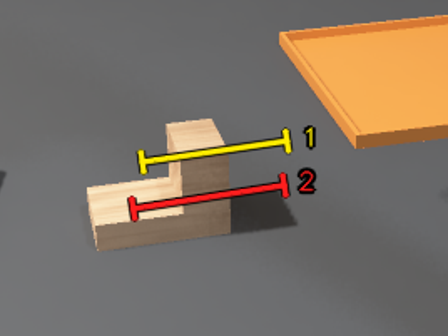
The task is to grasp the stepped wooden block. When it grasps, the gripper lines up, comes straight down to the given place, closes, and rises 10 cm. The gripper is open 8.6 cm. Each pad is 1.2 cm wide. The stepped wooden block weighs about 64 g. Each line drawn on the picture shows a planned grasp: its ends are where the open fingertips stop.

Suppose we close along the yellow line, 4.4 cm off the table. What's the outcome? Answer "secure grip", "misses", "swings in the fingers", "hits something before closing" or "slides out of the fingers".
secure grip
